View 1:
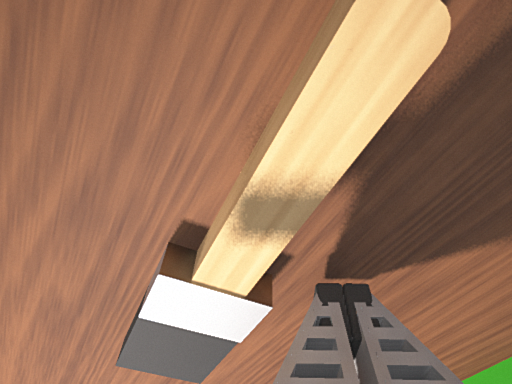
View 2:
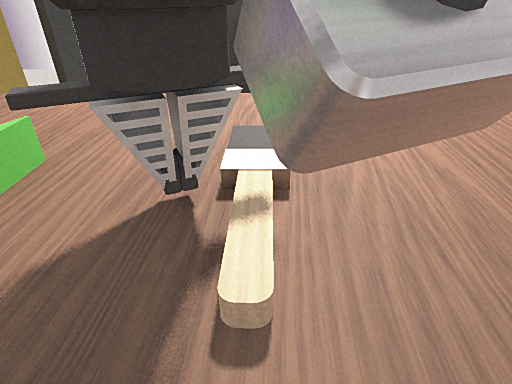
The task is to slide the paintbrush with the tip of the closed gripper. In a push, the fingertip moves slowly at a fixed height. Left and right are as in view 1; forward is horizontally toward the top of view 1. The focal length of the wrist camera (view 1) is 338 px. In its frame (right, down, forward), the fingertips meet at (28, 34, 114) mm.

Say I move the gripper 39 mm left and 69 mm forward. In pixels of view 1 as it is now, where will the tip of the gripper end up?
(205, 98)

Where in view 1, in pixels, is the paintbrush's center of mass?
(217, 278)

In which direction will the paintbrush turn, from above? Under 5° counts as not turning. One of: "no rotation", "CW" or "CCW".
CCW
